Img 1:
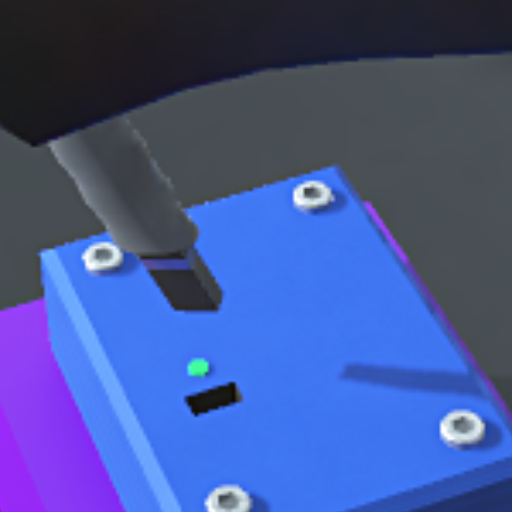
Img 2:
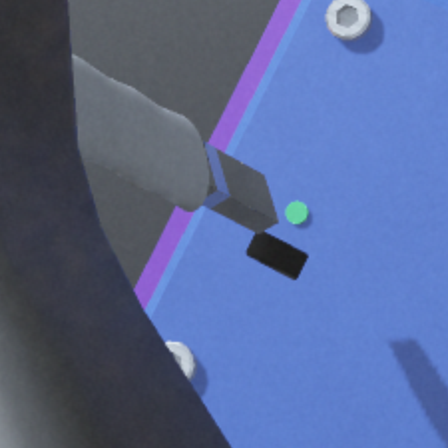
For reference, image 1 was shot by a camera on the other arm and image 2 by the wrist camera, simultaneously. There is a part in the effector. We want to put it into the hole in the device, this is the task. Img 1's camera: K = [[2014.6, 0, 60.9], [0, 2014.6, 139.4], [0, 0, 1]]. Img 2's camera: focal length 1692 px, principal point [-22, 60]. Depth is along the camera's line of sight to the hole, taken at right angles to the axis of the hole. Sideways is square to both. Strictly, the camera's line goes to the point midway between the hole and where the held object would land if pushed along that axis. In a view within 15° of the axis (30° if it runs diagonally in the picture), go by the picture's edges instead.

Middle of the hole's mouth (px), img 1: [214, 398]
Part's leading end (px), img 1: [199, 302]
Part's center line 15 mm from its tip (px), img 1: [139, 211]
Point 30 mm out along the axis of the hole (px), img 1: [205, 175]
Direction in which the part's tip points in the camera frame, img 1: [0.41, 0.61, 0.68]
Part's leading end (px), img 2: [262, 204]
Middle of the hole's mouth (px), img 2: [276, 254]
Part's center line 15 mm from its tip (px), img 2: [154, 147]
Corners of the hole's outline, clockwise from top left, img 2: [257, 227], [309, 254], [296, 282], [244, 254]
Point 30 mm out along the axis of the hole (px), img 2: [163, 206]
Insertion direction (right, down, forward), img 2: [0.44, 0.22, 0.87]
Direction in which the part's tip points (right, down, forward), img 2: [0.67, 0.36, 0.65]
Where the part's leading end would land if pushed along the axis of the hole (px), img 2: [295, 221]
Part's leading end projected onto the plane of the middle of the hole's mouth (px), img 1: [202, 374]
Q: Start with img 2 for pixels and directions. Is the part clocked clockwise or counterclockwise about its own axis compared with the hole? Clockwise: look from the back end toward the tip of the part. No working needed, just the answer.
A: Clockwise
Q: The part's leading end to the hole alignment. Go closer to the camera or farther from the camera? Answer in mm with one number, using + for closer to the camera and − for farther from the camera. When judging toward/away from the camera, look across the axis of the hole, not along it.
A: -0.3
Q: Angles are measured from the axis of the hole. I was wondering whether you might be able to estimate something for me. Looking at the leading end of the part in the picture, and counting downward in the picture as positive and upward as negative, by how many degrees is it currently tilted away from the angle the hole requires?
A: +2°
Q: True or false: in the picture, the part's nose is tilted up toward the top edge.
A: False
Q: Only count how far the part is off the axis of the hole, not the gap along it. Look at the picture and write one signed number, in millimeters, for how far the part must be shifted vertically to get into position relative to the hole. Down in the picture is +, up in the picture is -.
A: +3.4 mm
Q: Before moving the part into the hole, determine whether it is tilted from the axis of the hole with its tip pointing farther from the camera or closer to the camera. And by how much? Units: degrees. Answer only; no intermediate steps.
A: 21° closer
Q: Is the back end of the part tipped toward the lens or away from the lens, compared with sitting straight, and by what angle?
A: Away from the lens, 21°
